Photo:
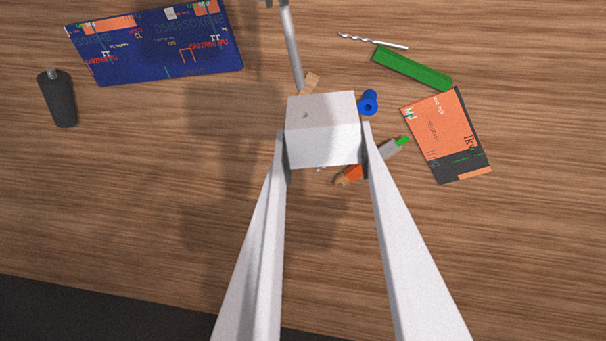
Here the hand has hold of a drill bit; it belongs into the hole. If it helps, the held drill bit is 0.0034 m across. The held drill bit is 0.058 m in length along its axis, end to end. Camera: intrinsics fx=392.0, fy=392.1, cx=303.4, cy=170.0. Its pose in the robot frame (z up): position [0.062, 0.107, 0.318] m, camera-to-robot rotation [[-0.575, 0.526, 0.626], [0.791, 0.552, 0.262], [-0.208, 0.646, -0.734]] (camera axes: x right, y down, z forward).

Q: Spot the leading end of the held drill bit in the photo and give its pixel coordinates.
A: (301, 87)
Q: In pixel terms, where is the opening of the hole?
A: (302, 115)
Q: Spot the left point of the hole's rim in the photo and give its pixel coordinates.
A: (296, 115)
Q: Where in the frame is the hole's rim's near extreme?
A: (302, 118)
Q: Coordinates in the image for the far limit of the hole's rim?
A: (302, 112)
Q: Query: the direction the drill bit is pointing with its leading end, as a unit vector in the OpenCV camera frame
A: [0.20, 0.81, 0.55]
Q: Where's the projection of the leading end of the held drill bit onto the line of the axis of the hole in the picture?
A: (298, 83)
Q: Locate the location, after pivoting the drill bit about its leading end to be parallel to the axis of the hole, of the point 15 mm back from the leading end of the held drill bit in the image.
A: (295, 42)
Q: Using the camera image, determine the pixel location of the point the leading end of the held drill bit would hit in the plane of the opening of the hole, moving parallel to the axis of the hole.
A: (305, 119)
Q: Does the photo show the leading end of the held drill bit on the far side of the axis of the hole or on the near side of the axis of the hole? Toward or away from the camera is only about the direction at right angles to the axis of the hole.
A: near side
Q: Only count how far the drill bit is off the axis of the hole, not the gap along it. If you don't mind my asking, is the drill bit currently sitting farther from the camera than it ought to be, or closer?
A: closer
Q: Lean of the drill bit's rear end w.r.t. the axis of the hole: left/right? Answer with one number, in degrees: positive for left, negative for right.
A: 5
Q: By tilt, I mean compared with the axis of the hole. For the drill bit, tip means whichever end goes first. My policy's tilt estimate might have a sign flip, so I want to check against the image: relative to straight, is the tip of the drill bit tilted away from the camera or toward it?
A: The tip is tilted toward the camera.
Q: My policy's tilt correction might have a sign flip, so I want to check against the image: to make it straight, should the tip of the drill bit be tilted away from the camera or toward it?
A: The tip should be tilted away from the camera.
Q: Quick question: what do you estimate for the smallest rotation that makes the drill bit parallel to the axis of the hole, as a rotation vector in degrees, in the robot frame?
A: [-1, 2, -6]
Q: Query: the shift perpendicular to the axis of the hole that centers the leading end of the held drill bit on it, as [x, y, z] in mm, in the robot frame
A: [1.3, -1.1, -2.9]
